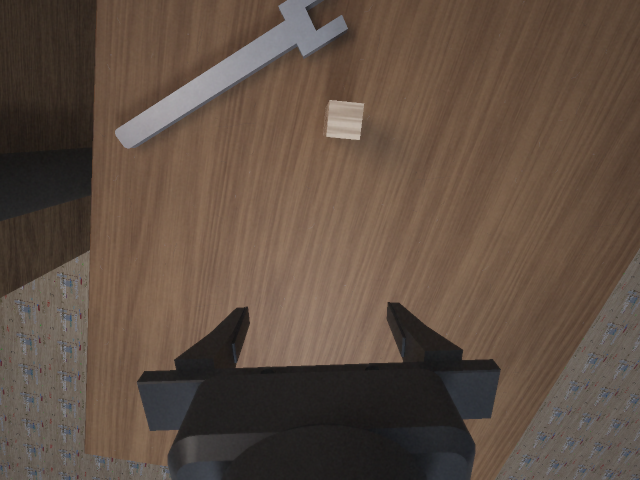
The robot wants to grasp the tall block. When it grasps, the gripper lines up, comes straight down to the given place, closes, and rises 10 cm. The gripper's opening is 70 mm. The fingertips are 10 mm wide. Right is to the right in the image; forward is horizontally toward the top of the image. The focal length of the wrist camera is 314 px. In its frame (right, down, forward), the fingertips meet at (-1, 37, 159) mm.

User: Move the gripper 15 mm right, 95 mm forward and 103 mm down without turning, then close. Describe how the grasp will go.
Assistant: It's held firmly, and lifts cleanly.

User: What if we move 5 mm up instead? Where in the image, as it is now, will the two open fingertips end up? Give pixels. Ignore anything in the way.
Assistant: (247, 321) and (389, 316)

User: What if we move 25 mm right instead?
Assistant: (298, 314) and (435, 310)
